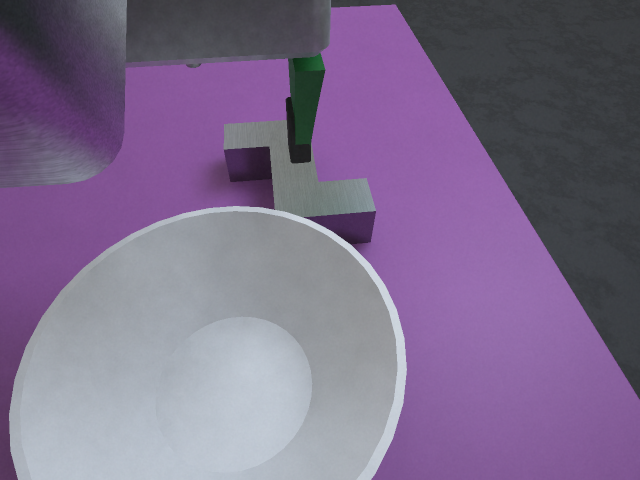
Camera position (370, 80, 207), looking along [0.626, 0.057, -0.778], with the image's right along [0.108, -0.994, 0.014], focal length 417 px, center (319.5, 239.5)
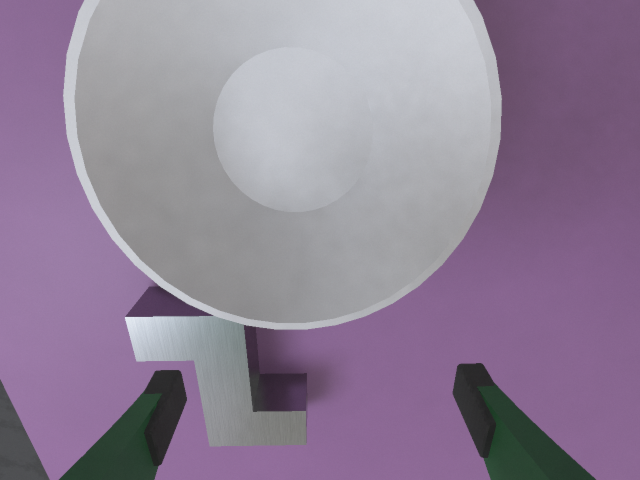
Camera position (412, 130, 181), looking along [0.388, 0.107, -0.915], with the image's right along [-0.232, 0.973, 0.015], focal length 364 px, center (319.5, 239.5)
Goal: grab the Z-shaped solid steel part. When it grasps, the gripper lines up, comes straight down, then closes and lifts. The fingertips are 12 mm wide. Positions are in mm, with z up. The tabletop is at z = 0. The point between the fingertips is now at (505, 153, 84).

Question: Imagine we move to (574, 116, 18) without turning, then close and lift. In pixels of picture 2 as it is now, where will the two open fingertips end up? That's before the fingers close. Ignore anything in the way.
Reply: (146, 373) and (309, 370)

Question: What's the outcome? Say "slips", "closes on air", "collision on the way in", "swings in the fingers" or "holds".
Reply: holds

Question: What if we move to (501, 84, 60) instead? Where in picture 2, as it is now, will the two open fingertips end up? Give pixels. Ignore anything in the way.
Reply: (23, 298) and (267, 293)

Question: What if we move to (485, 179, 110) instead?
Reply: (256, 418) and (605, 410)

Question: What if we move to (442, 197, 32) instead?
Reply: (342, 196) and (562, 192)
